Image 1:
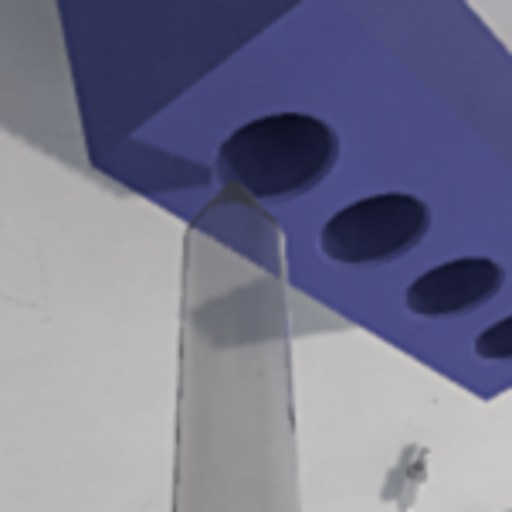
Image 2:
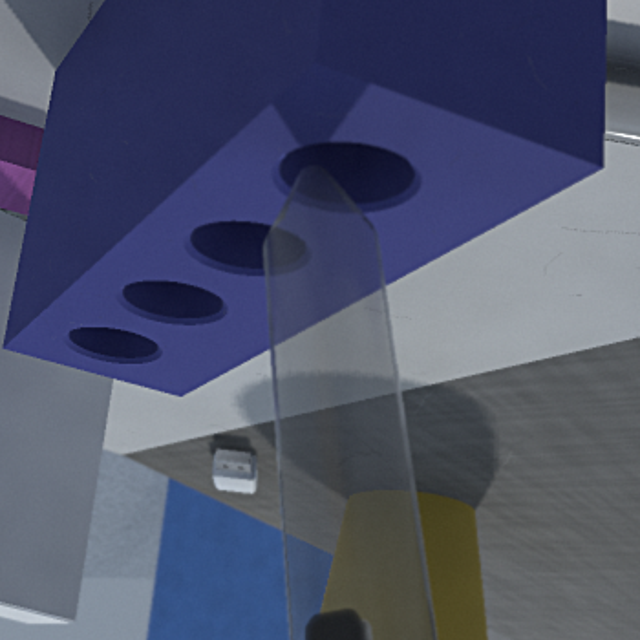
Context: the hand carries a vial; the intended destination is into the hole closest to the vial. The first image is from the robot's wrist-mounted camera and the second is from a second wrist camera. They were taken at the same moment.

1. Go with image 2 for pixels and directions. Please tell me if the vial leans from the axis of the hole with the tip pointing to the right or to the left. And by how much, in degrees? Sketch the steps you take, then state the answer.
Tip at (313, 175)
30 mm back along its center line: (338, 413)
If it were straight, that would be at (283, 452)
The difference has a component of 50.1 px to the right
At about 11.07 px/mm, that's 50.1 / 11.07 = 4.5 mm
Its rear end leans asin(4.5 / 30) = 9° that way, so its tip points to the left
=> left, 9°

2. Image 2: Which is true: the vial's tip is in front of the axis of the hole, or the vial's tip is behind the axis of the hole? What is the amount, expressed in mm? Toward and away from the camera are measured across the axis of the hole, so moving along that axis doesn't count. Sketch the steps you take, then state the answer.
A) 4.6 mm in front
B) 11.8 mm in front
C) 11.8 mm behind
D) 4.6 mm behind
Image 2: tip at (313, 175), hole at (345, 179)
Image 1: tip at (233, 191), hole at (274, 161)
Let g be the gap along the axis, d the offset away from image 2's camera, and s the offset to the right in image 2
s ≈ -3.4 mm
In image 2 it looks -0.2 mm out along the axis: 0.88 g + 0.48 d + 0.01 s = -0.2
In image 1 it looks -5.7 mm across the axis (right is positive): 0.8 d + 0.6 s = -5.7
Solving: g = 2.3 mm, d = -4.6 mm
=> A

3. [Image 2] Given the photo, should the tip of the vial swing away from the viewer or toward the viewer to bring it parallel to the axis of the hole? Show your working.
If it were straight, the vial would be seen about 61° from end-on
It's seen about 45° from end-on
Its rear end leans 61 - 45 = 16° toward the viewer, so its tip points away from the viewer
=> toward

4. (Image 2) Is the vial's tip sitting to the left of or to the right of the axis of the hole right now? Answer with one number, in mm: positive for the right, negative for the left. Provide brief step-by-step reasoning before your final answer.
Tip at (313, 175), hole at (345, 179)
Gap along the axis ≈ 2.3 mm
Pushed straight in, it lands at (315, 155)
Its miss has a component of 32.4 px to the left
Scale that way ≈ 9.65 px/mm
Offset = 32.4 / 9.65 = 3.4 mm
=> -3.4

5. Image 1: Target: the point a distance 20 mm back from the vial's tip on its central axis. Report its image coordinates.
(234, 304)

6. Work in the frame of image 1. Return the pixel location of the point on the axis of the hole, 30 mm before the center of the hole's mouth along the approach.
(345, 377)

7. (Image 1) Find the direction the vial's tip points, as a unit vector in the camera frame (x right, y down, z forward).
[0.00, -0.66, 0.75]

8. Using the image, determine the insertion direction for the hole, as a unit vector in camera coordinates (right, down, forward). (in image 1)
[-0.22, -0.80, 0.55]

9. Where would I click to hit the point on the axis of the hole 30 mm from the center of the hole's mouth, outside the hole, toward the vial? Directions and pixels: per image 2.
(319, 447)

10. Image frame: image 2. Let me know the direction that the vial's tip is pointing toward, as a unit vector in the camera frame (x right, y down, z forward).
[0.05, -0.79, 0.61]

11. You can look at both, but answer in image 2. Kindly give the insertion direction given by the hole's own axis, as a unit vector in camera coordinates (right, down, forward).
[0.16, -0.93, 0.33]

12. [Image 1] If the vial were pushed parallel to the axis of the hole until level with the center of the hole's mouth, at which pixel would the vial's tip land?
(228, 176)
